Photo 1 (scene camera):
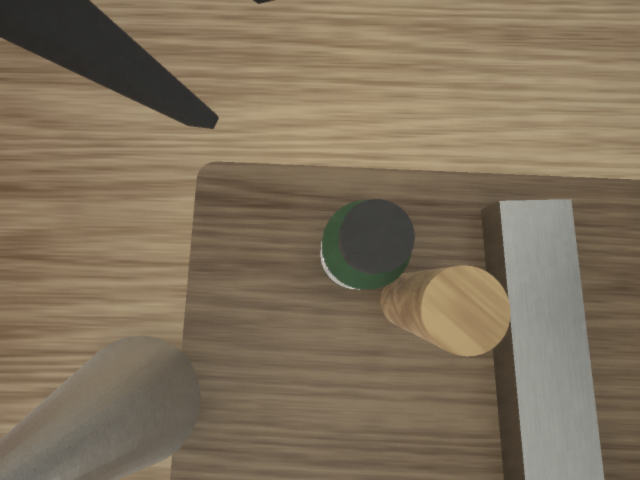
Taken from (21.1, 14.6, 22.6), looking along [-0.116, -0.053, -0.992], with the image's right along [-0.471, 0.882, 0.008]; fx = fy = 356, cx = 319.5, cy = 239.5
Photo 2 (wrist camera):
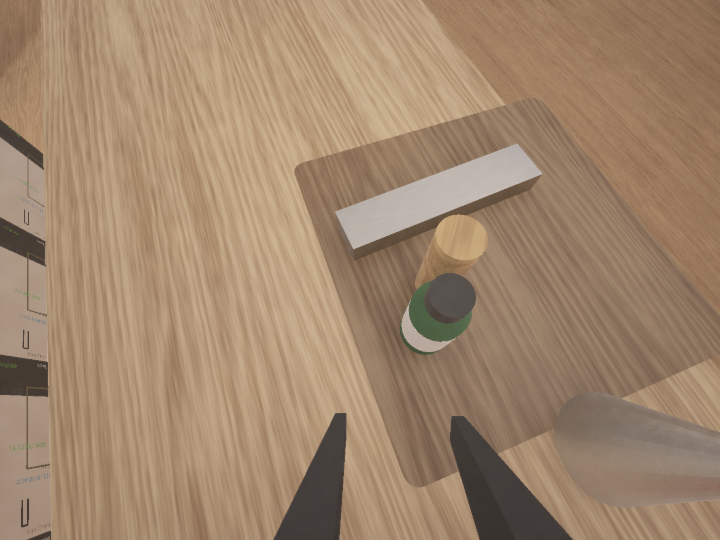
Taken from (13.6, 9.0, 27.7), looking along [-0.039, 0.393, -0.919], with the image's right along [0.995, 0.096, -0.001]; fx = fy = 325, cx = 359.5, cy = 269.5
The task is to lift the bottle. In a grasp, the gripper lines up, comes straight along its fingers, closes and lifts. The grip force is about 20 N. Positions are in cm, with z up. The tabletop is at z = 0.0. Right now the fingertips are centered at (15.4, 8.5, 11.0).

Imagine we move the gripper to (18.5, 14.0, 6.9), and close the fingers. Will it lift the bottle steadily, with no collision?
No.

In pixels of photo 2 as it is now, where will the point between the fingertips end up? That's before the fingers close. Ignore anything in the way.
(443, 333)

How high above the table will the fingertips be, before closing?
6.9 cm

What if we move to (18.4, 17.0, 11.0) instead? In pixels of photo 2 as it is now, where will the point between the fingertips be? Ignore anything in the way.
(459, 264)

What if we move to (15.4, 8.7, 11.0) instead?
(398, 419)
